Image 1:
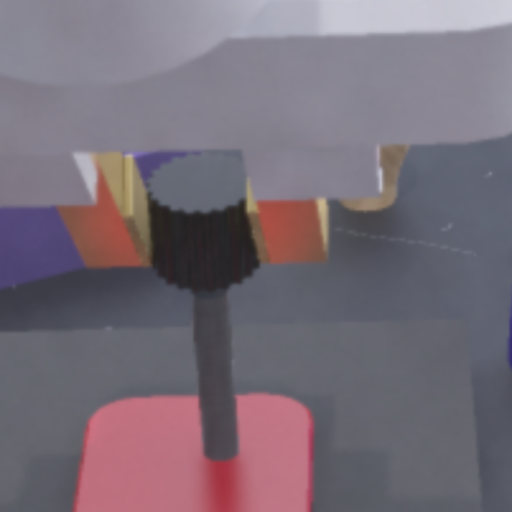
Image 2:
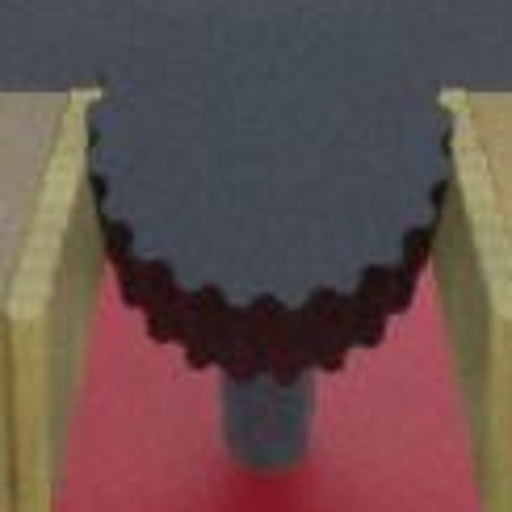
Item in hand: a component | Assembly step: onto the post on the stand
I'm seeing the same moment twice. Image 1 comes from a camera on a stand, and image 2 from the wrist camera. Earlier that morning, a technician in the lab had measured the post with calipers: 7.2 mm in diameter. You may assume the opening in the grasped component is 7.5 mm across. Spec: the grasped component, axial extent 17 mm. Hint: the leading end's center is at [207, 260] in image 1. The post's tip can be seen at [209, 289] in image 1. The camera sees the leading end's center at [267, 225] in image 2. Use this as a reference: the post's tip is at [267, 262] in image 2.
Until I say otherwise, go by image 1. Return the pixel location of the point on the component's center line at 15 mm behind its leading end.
[202, 193]
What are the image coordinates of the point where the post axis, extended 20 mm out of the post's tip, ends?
[202, 195]
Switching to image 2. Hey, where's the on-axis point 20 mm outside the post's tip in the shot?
[267, 128]
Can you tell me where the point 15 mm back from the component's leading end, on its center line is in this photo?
[269, 142]
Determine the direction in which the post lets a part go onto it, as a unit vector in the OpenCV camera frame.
[0.00, 0.49, 0.87]
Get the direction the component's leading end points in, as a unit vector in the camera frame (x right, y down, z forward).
[-0.01, 0.41, 0.91]
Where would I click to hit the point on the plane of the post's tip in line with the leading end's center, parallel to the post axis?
[267, 263]
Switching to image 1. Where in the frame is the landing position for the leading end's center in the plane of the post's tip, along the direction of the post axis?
[209, 289]
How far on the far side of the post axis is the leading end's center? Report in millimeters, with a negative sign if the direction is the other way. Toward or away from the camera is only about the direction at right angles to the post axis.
0
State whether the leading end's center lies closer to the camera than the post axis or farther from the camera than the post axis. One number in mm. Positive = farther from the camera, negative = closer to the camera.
0
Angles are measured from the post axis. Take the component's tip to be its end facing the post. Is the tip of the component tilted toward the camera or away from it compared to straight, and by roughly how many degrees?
Away from the camera, 5.2°
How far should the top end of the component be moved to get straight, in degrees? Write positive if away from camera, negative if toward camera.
+5.2°
